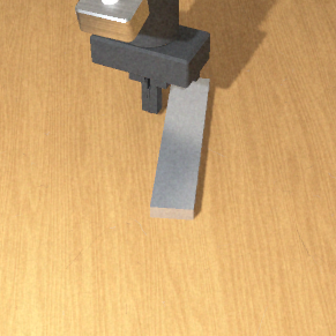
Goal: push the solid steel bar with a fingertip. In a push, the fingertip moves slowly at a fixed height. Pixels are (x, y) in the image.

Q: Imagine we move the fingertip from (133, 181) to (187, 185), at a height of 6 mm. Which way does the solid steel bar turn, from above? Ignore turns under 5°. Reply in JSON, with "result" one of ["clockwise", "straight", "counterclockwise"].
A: {"result": "counterclockwise"}

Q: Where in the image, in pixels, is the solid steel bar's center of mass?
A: (182, 143)

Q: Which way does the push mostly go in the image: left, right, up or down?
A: right
